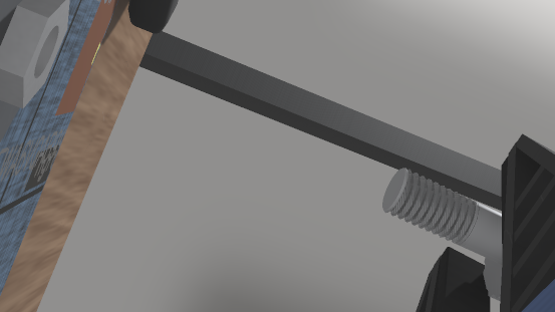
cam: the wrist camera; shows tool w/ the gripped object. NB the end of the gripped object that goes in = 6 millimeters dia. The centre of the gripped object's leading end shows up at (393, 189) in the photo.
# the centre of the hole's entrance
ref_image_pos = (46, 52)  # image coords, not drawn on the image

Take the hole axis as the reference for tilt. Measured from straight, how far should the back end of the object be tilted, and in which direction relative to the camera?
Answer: 7.6°, toward the camera
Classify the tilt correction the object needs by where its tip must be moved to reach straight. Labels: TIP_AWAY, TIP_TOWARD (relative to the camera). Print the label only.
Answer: TIP_AWAY
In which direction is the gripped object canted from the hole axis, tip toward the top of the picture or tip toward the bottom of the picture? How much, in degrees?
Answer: 3.3° up
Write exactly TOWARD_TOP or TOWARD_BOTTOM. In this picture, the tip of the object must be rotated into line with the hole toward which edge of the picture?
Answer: TOWARD_BOTTOM
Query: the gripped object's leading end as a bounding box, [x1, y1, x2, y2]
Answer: [381, 167, 405, 211]
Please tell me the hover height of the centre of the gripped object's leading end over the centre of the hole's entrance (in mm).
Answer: 41
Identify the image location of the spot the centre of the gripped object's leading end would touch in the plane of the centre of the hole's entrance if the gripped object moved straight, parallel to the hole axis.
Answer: (46, 52)
